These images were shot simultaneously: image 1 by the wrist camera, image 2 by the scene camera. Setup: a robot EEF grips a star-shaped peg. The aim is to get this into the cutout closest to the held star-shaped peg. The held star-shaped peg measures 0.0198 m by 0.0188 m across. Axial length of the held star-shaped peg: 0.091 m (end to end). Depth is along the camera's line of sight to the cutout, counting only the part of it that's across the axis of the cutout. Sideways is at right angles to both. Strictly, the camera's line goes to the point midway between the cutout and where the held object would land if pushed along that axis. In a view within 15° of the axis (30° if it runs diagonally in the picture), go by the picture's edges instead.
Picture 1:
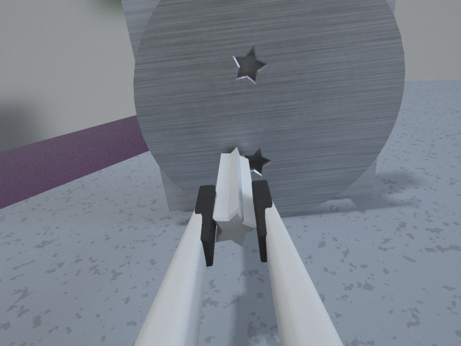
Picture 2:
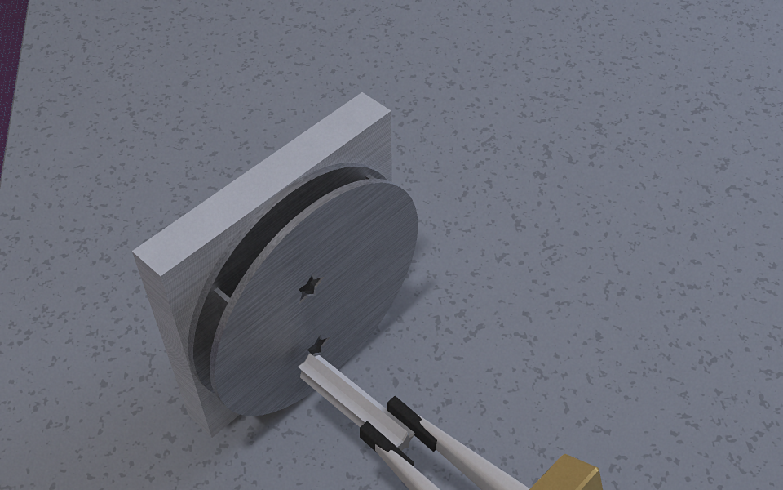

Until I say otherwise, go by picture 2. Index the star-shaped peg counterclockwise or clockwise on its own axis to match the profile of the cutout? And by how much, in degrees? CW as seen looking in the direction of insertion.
0°
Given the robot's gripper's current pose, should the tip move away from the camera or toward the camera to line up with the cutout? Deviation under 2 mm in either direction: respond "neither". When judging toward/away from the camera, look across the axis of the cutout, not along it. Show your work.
Picture 2: tip at (307, 363), cutout at (317, 347)
Picture 1: tip at (233, 160), cutout at (256, 162)
Let g be the gap along the axis, d the offset away from picture 2's camera, and s the offset downward in picture 2
s ≈ 12.5 mm
In picture 2 it looks 1.6 mm out along the axis: 0.9 g + 0.44 d = 1.6
In picture 1 it looks -5.2 mm out along the axis: 0.38 g + 0.89 d + 0.24 s = -5.2
Solving: g = 7.9 mm, d = -12.6 mm
Answer: Away
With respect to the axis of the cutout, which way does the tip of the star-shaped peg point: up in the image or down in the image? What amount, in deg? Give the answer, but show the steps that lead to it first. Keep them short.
Tip at (307, 363)
50 mm back along its center line: (359, 406)
If it were straight, that would be at (359, 408)
The difference has a component of 1.5 px up in the image
At about 1.56 px/mm, that's 1.5 / 1.56 = 1.0 mm
Its tail end leans asin(1.0 / 50) = 1° that way, so its tip points down in the image
Answer: Down, 1°
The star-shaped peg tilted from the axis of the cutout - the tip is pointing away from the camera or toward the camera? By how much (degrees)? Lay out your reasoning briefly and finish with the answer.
If it were straight, the star-shaped peg would be seen about 64° from end-on
It's seen about 61° from end-on
Its tail end leans 64 - 61 = 3° toward the camera, so its tip points away from the camera
Answer: Away, 3°
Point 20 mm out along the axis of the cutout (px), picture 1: (258, 173)
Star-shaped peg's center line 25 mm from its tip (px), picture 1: (233, 172)
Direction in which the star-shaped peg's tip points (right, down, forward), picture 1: [0.01, -0.36, 0.93]
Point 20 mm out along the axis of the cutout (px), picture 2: (337, 364)
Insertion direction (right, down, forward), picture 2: [-0.72, -0.53, 0.45]
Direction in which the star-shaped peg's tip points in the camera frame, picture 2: [-0.72, -0.49, 0.48]
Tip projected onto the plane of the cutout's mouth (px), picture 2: (299, 356)
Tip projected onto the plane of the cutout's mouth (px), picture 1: (233, 156)
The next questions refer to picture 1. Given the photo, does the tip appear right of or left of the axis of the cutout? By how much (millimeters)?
Left, 16.1 mm
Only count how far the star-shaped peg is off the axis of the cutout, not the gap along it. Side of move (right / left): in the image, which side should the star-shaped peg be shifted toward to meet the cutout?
Right
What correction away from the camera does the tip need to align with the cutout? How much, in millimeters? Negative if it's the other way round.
7.3
